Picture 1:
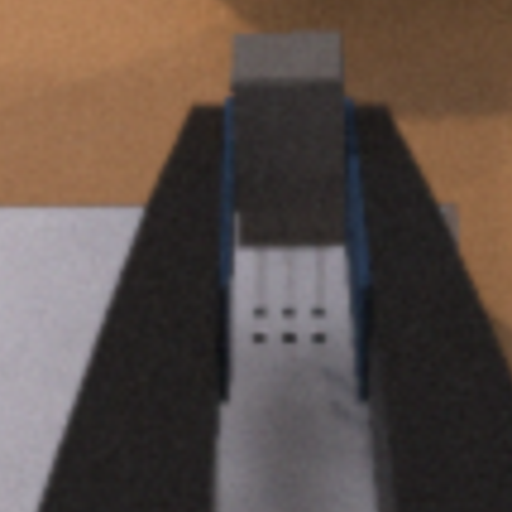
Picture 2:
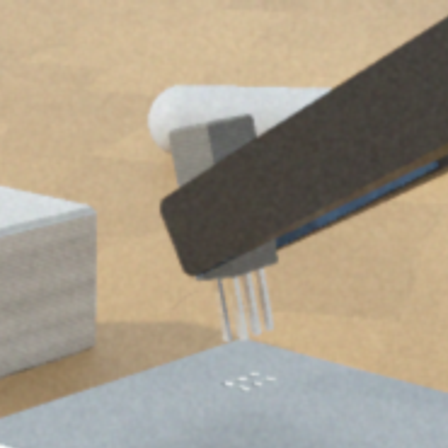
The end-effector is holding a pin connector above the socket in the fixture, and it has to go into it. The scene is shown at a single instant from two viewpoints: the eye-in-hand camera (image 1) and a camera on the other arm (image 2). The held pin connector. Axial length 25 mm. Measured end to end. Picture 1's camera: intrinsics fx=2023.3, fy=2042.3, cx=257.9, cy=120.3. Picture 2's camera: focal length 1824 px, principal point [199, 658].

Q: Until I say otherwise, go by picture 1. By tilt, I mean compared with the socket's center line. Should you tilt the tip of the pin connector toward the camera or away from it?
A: away

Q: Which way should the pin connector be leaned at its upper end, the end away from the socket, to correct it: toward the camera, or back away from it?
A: Toward the camera

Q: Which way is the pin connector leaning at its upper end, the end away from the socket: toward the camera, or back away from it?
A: Back away from it

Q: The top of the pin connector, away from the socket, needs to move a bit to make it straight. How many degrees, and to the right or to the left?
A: 2° to the right

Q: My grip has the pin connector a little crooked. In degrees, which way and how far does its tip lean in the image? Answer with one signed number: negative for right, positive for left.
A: -2°

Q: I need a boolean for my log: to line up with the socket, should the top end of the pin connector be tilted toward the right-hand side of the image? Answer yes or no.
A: yes
